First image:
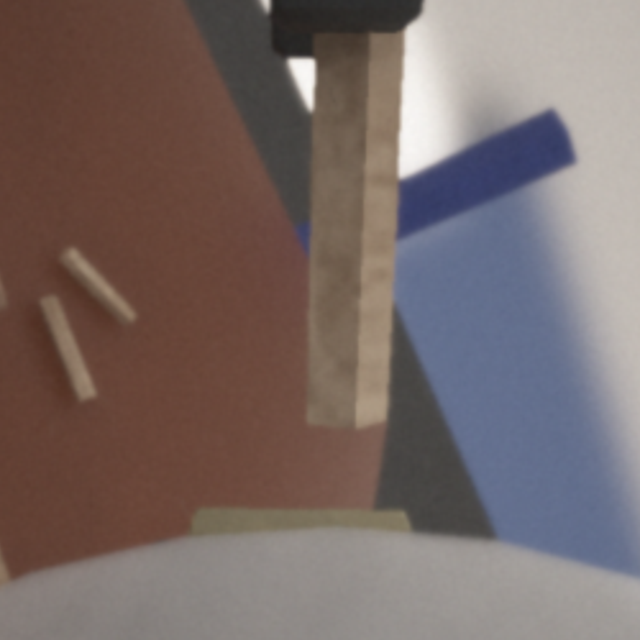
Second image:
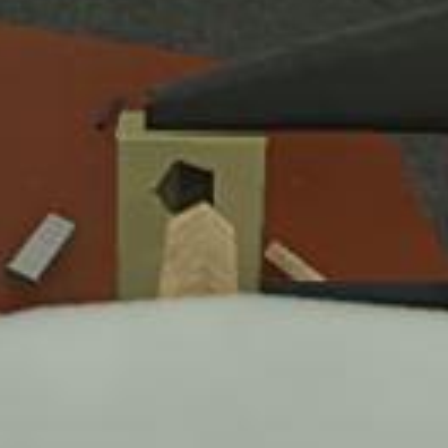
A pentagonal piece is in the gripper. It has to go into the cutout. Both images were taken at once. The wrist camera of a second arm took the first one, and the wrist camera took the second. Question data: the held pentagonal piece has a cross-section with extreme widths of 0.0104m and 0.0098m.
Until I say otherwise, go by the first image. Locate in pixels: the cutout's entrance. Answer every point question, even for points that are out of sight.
[347, 543]
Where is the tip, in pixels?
[343, 418]
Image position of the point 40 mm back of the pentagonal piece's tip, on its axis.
[355, 71]
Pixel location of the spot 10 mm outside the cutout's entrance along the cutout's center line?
[350, 476]
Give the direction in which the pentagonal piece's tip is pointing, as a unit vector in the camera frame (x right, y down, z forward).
[-0.01, 0.96, 0.30]
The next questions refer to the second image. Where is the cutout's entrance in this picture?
[186, 191]
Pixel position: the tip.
[200, 233]
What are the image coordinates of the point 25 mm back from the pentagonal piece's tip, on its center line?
[197, 295]
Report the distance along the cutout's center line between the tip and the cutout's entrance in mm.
18.7 mm
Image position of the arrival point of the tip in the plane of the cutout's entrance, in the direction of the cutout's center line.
[197, 198]
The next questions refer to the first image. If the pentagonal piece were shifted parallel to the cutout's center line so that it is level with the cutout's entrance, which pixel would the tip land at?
[338, 550]
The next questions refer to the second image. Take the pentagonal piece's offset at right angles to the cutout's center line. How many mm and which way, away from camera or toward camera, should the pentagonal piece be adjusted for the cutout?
1.5 mm toward the camera.
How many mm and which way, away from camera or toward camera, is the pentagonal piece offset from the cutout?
1.5 mm away from the camera.
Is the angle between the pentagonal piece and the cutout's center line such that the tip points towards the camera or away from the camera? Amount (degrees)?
0 degrees
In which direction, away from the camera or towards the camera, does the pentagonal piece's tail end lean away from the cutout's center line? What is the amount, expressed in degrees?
0 degrees
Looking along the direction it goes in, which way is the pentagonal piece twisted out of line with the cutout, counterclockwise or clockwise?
It's twisted 25° clockwise out of line.
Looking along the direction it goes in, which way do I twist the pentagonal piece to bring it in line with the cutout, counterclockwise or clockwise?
Twist it 25° counterclockwise.
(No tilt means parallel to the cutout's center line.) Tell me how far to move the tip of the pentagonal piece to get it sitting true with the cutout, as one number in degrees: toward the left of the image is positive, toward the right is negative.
2°
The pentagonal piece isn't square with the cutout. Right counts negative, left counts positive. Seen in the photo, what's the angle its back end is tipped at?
2°
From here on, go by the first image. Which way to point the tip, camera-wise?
Away from the camera.
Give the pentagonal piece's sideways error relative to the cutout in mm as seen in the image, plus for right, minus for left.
-1.1 mm
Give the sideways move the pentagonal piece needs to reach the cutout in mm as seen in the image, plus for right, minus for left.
+1.1 mm
